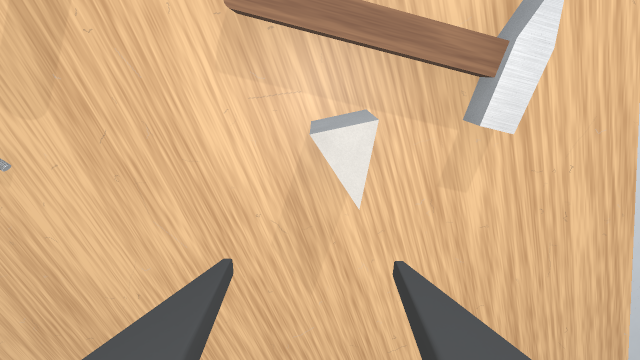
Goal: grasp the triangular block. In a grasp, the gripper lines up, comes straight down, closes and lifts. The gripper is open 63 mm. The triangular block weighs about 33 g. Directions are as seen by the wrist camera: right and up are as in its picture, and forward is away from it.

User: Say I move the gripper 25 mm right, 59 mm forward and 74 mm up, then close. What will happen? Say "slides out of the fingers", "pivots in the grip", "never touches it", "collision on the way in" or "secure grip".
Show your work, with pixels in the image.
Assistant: Open fingertips: (304, 111) and (411, 113)
Their height above the table: 17 mm
Way in: clear.
The fingers overlap it by 25 mm from their tips.
They meet a corner or a slope.
That's too steep for friction to hold.
Answer: slides out of the fingers
